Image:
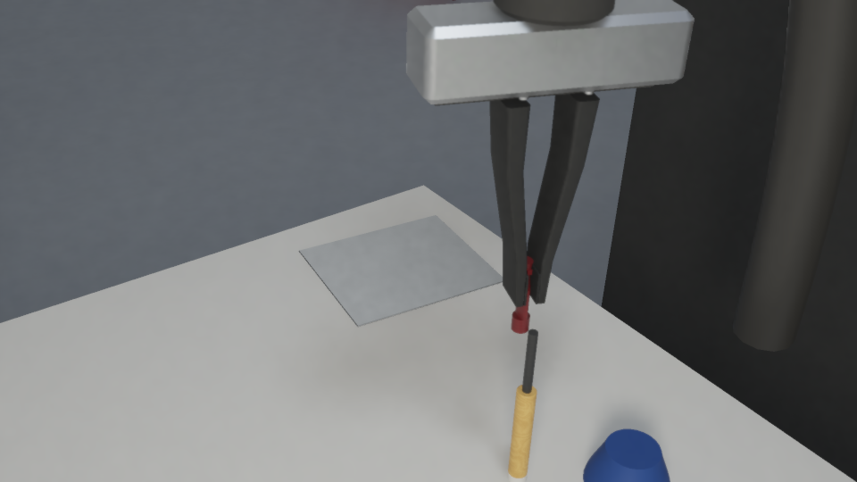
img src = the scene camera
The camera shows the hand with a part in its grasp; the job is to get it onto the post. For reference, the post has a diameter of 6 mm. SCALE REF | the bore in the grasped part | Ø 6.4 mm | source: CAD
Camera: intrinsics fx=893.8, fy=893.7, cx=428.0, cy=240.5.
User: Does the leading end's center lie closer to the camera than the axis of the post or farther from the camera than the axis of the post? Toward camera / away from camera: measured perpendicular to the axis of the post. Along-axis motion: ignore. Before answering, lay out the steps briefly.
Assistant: Leading end at (519, 328), post at (533, 332)
Gap along the axis ≈ 0.1 mm
Pushed straight on, it lands at (519, 328)
Its miss has a component of 1.9 px farther from the camera
Scale that way ≈ 1.04 px/mm
Offset = 1.9 / 1.04 = 1.8 mm
=> Farther
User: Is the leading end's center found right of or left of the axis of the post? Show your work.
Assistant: Leading end at (519, 328), post at (533, 332)
Gap along the axis ≈ 0.1 mm
Pushed straight on, it lands at (519, 328)
Its miss has a component of 13.9 px left
Scale that way ≈ 1.71 px/mm
Offset = 13.9 / 1.71 = 8.1 mm
=> Left
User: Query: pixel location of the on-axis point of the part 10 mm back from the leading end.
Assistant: (521, 314)
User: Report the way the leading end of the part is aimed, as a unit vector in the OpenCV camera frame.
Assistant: [-0.03, 0.85, 0.53]
